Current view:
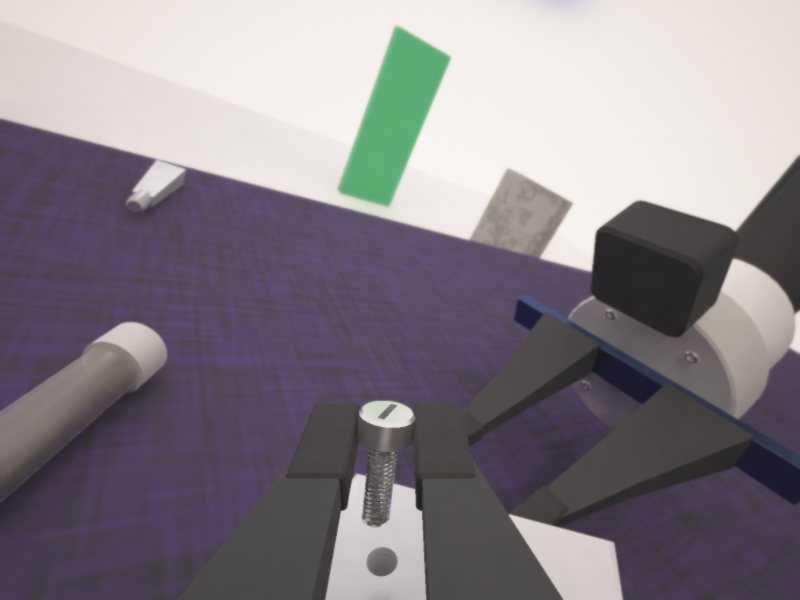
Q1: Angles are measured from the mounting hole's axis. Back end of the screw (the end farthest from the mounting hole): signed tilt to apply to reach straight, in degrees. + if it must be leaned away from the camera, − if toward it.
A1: -9°
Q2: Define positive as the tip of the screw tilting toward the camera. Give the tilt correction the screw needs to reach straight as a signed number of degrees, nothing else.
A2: -9
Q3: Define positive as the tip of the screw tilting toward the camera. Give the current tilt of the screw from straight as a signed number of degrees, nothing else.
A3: 9
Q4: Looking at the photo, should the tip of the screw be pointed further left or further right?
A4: It should be pointed further right.
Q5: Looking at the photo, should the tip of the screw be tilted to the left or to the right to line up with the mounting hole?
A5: To the right.
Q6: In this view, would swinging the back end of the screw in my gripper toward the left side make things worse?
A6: No
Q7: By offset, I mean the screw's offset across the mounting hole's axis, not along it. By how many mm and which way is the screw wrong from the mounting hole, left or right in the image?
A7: 1 mm left
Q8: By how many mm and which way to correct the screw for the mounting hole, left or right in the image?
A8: 1 mm right
